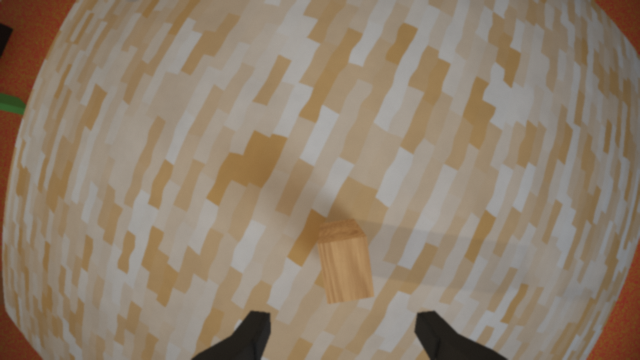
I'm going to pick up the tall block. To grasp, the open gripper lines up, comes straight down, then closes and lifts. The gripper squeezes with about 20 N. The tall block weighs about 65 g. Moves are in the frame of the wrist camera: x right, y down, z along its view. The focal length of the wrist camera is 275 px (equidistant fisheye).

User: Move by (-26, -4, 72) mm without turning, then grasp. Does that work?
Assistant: No

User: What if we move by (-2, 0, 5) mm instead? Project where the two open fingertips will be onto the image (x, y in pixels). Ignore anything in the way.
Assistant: (268, 317) and (408, 318)

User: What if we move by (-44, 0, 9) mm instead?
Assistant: (195, 306) and (326, 319)

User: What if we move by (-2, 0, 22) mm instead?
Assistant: (273, 303) and (399, 304)

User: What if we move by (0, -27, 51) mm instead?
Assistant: (282, 246) and (393, 248)
